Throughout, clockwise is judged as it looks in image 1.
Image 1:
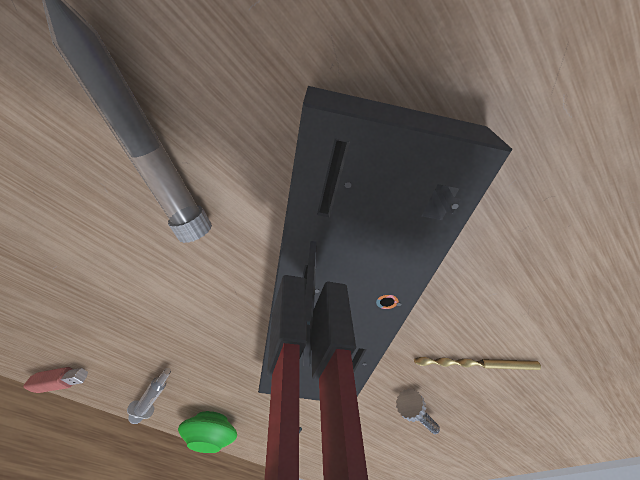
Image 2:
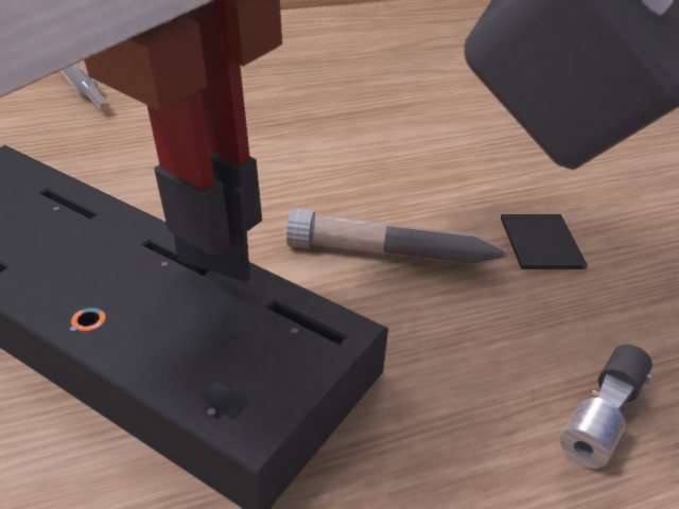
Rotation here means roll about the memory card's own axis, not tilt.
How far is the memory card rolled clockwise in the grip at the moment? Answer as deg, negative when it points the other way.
-14
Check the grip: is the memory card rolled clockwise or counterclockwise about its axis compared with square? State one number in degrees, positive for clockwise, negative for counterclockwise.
-14
